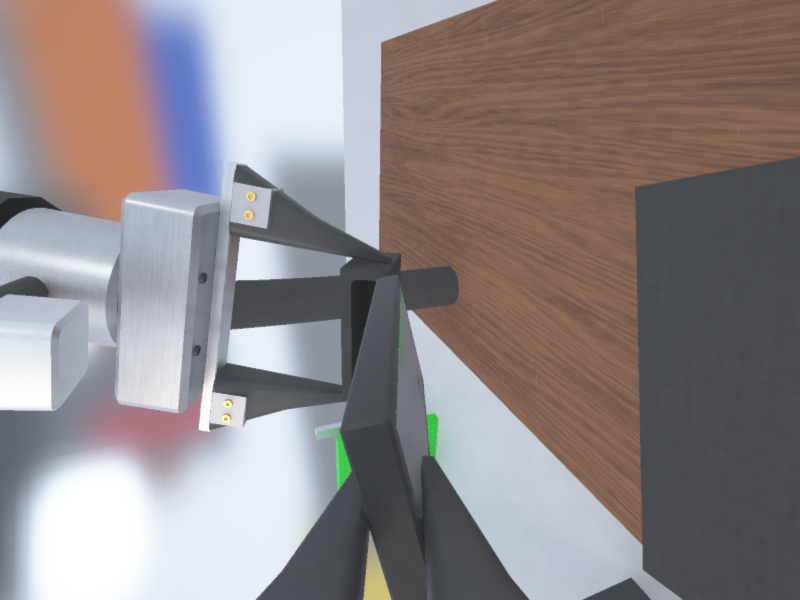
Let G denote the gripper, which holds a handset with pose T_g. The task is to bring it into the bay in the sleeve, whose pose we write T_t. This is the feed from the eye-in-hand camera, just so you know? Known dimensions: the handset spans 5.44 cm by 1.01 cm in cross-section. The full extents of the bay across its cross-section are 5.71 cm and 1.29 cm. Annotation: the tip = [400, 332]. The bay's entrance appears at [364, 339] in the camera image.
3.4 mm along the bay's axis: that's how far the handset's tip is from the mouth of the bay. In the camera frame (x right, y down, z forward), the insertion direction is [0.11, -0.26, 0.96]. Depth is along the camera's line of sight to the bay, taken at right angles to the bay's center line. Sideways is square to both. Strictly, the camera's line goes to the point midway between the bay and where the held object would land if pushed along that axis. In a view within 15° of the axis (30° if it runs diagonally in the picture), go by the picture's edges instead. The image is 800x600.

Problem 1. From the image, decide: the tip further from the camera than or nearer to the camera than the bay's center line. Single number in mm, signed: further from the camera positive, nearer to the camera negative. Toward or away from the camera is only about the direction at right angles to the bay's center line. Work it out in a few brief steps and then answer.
Tip at [400, 332], bay at [364, 339]
Gap along the axis ≈ 3.4 mm
Pushed straight in, it lands at [401, 330]
Its miss has a component of 22.9 px nearer to the camera
Scale that way ≈ 1.99 px/mm
Offset = 22.9 / 1.99 = 11.5 mm
So: -11.5
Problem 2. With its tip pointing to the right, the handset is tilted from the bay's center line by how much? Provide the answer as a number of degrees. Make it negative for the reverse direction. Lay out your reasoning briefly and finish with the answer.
Tip at [400, 332]
50 mm back along its center line: [399, 383]
If it were straight, that would be at [385, 380]
The difference has a component of 14.3 px to the right
At about 2.87 px/mm, that's 14.3 / 2.87 = 5.0 mm
Its rear end leans asin(5.0 / 50) = 6° that way, so its tip points to the left
So: -6
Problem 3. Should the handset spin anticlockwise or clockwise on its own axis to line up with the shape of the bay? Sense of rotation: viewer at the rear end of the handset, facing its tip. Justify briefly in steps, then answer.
Across its tip, its midline runs from [391, 334] to [409, 330]
Matched to the bay, that would run from [391, 332] to [410, 332]
So it's rolled about 14° anticlockwise
So: Clockwise
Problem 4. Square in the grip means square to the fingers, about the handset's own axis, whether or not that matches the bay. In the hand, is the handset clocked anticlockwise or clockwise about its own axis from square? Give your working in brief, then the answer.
Across its tip, its midline runs from [391, 334] to [409, 330]
Square in the fingers, that would run from [391, 332] to [410, 332]
So it's rolled about 14° anticlockwise
So: Anticlockwise
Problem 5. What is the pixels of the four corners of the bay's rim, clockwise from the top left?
[350, 279], [378, 280], [377, 394], [351, 393]
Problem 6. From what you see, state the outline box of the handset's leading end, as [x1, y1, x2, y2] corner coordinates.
[378, 275, 422, 385]
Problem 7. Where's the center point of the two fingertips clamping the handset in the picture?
[398, 463]
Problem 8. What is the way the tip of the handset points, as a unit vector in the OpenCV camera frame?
[0.01, -0.29, 0.96]
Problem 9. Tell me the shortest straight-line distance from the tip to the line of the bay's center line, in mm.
18.3 mm
